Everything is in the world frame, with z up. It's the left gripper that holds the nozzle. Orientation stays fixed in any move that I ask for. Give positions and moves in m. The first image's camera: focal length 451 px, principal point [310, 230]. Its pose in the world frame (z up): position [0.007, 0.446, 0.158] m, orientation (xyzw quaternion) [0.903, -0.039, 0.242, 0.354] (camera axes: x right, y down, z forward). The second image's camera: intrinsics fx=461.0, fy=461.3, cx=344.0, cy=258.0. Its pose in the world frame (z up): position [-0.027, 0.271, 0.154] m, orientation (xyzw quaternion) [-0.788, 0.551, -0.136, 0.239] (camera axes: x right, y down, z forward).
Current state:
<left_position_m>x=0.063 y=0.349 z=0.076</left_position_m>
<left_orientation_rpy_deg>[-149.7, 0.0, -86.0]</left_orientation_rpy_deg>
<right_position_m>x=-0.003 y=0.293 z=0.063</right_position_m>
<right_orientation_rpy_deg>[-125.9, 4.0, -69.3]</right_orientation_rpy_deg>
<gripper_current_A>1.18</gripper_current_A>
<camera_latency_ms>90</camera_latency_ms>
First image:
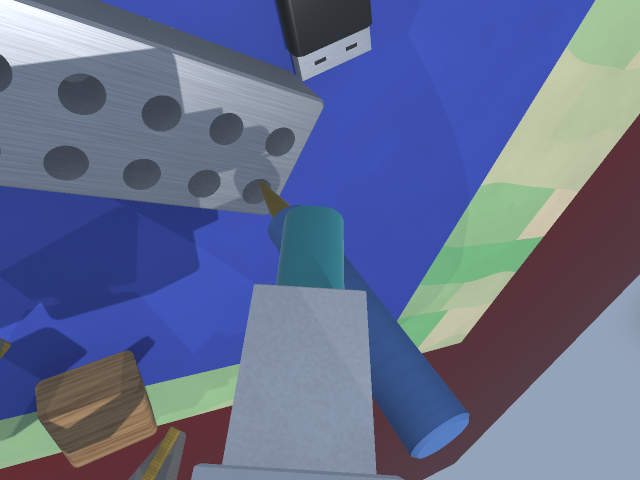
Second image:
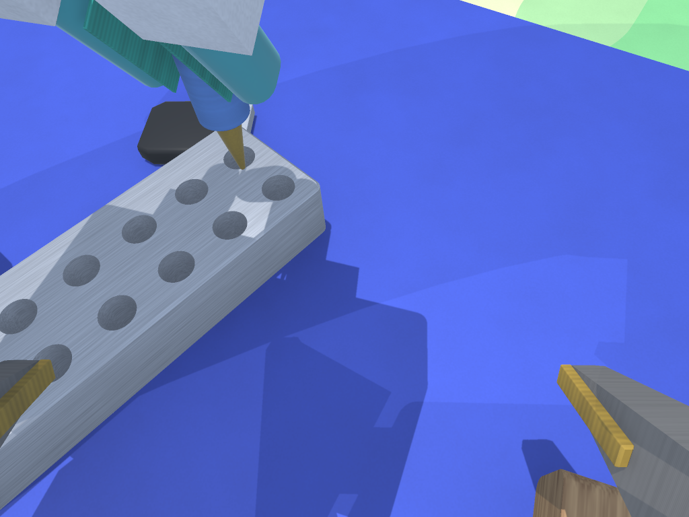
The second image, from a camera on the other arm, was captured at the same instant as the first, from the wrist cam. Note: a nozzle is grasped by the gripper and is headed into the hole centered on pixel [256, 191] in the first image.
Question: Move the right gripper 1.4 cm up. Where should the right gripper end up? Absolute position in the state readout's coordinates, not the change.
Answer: x=-0.003 y=0.293 z=0.077

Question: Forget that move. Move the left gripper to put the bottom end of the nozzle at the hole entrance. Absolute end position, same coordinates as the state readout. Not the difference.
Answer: x=0.066 y=0.338 z=0.067
